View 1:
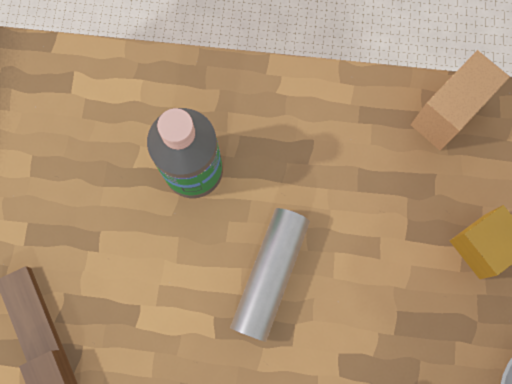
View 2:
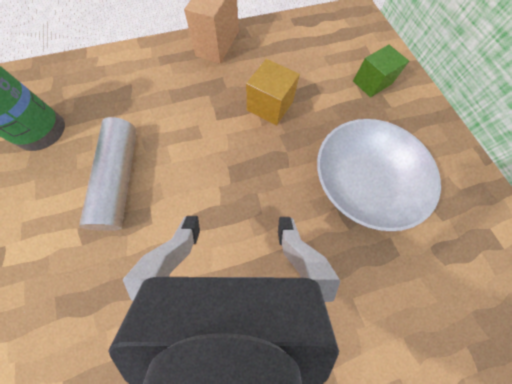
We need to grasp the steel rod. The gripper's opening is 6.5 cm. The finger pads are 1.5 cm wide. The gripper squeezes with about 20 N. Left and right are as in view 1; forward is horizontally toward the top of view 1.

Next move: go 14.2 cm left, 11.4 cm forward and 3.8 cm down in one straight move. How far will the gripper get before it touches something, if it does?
About 11.1 cm
